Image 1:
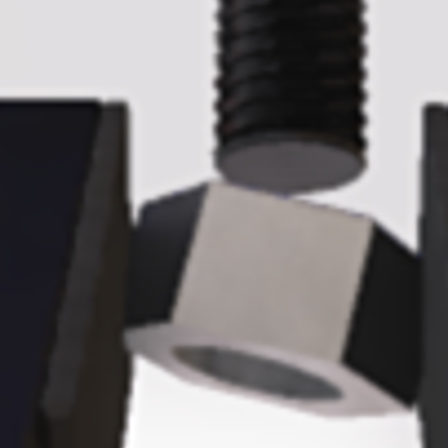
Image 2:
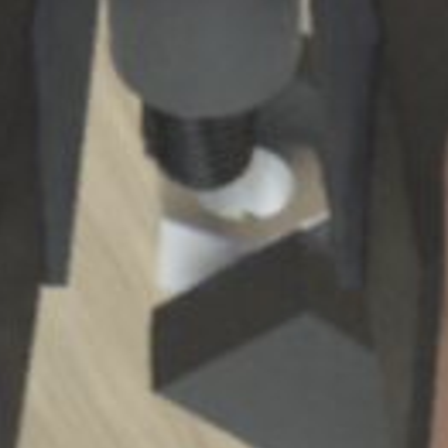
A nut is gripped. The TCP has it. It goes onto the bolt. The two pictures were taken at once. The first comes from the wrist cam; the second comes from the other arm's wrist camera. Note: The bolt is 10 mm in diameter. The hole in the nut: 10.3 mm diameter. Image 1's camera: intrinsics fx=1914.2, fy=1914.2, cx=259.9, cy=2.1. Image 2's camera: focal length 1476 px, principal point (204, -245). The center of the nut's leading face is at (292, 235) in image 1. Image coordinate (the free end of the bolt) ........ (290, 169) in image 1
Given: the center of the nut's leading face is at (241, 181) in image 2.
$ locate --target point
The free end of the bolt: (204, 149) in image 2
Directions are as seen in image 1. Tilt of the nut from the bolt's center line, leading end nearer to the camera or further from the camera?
Nearer
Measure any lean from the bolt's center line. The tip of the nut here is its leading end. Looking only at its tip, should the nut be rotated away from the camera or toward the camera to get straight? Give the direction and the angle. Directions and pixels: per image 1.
Away from the camera, 3°
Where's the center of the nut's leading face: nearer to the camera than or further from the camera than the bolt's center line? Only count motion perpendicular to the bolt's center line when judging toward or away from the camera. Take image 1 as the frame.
Nearer
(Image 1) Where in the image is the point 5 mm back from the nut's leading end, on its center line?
(271, 316)
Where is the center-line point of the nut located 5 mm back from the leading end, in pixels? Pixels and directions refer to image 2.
(238, 220)
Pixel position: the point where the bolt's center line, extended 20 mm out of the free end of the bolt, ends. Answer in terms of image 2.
(204, 267)
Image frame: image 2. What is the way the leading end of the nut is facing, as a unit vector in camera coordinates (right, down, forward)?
[0.04, -0.90, -0.43]
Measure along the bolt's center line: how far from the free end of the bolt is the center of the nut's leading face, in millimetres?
5.5 mm
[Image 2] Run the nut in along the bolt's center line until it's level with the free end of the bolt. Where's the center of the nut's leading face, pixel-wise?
(242, 146)
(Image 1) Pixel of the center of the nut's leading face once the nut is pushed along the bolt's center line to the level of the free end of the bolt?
(292, 148)
